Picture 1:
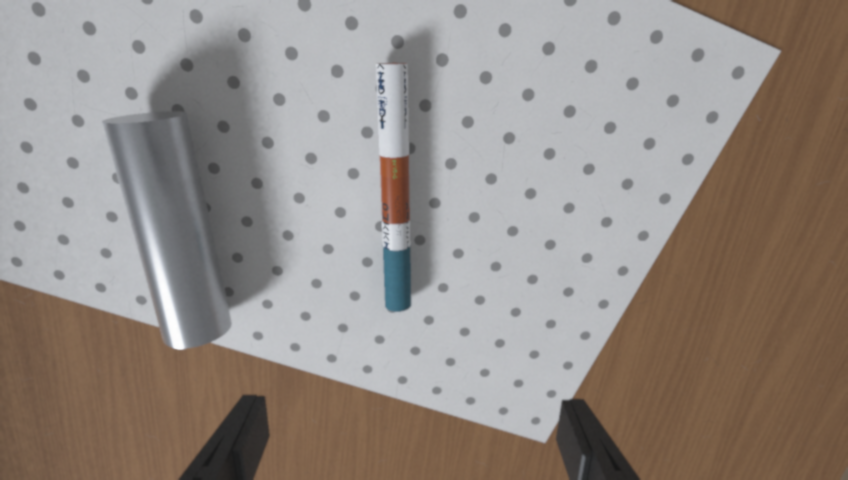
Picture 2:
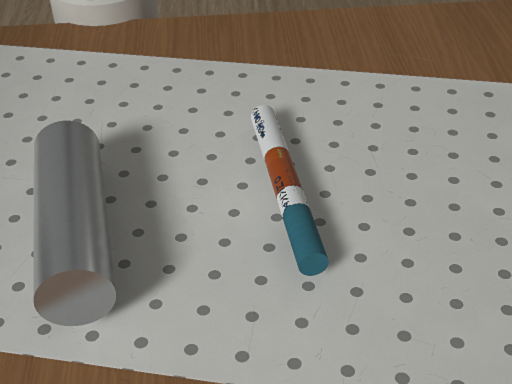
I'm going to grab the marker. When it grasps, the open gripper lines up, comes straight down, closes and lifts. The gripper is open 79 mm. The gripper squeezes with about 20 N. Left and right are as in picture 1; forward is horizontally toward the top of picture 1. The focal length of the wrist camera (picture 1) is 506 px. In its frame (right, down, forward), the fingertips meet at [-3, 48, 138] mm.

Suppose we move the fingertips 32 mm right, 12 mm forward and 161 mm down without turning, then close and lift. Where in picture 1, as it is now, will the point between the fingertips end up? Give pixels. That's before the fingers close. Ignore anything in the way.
[474, 198]

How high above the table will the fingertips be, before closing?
9 mm

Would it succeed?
No.

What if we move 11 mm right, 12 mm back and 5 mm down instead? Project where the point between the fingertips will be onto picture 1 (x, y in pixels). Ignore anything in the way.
[453, 436]

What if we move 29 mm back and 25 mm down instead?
[415, 433]

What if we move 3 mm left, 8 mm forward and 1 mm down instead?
[403, 390]
